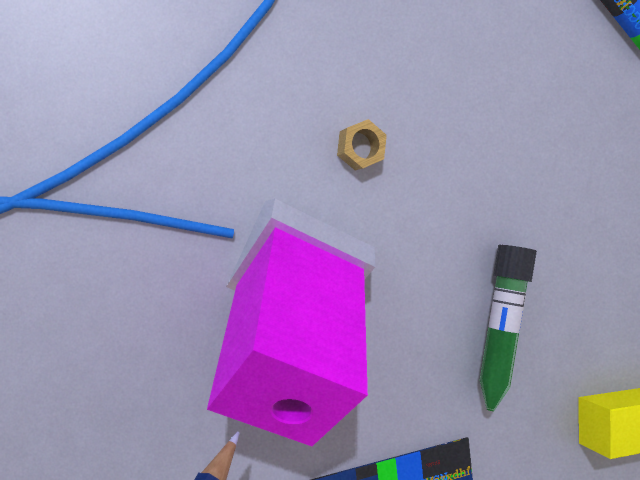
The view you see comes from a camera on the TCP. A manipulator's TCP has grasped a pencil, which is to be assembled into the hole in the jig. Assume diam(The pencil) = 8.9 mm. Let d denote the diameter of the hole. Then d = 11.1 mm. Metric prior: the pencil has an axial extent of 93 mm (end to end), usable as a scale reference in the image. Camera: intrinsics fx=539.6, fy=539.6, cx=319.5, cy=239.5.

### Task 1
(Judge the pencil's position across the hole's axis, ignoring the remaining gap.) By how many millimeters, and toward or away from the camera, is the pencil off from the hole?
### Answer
13.2 mm away from the camera.

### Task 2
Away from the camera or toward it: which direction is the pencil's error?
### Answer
Away from the camera.

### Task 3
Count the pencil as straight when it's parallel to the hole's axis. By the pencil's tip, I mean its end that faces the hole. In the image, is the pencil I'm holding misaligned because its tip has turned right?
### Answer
Yes

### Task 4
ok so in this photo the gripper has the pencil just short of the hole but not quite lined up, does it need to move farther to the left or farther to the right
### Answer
farther to the right

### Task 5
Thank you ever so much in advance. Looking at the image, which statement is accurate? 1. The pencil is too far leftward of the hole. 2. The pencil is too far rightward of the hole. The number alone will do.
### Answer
1

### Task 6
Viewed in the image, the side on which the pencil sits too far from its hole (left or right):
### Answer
Left

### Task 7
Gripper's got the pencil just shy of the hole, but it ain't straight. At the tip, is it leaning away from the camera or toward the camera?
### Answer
Toward

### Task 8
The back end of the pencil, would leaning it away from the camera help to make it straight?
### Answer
No
